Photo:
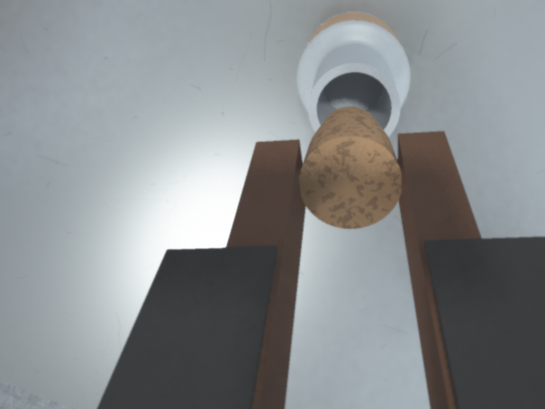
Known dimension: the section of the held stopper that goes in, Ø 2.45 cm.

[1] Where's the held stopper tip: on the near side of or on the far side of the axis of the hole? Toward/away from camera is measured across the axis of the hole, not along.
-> Far side

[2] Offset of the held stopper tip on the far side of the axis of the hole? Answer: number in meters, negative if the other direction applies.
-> 0.0053

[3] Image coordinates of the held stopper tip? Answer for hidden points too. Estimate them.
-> (349, 134)

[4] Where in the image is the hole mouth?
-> (353, 109)

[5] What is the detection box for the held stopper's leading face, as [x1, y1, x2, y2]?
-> [321, 106, 378, 161]

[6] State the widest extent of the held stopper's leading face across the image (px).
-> 58

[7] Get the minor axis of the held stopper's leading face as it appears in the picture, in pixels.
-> 55

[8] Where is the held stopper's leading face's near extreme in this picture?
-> (349, 106)

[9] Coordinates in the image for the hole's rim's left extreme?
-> (316, 111)

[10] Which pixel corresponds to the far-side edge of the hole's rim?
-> (354, 144)

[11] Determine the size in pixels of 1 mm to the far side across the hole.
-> 2.9

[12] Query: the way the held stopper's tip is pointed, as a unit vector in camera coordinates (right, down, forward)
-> [0.07, -0.45, 0.89]

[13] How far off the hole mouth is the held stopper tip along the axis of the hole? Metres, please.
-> 0.0097 m

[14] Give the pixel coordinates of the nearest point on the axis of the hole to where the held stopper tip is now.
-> (354, 118)

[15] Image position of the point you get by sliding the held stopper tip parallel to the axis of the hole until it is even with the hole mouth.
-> (349, 124)
